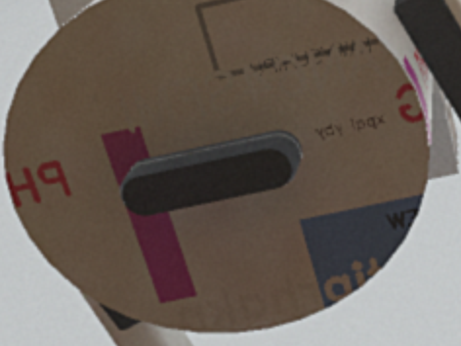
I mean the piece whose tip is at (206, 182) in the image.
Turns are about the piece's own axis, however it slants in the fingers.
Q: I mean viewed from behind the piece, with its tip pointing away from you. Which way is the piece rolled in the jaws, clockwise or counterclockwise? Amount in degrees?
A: Counterclockwise, 18.0°
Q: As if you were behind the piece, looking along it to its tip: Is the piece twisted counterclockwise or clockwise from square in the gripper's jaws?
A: Counterclockwise
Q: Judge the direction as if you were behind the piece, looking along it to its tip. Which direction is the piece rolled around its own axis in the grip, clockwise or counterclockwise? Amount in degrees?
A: Counterclockwise, 18.0°
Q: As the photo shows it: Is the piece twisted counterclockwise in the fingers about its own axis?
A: No
